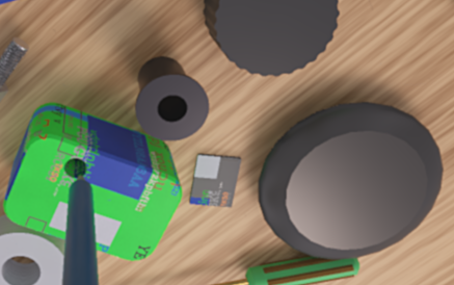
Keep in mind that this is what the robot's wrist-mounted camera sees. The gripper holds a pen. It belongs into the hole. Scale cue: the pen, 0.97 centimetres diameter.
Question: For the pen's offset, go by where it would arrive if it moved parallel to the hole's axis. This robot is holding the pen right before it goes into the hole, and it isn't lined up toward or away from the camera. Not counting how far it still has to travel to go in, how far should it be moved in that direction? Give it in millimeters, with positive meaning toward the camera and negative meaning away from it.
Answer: -11 mm

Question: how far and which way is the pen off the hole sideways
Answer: 2 mm right

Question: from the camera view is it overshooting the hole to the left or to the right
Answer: to the right

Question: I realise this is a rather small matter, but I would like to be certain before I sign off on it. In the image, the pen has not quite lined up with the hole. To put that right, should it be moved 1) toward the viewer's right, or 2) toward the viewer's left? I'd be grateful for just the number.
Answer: 2

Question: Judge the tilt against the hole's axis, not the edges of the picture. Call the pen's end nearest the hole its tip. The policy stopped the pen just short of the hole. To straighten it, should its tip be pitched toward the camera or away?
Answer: Its tip should be pitched toward the camera.

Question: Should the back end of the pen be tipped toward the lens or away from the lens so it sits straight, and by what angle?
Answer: Away from the lens, 17°

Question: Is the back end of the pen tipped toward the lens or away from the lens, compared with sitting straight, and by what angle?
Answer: Toward the lens, 17°
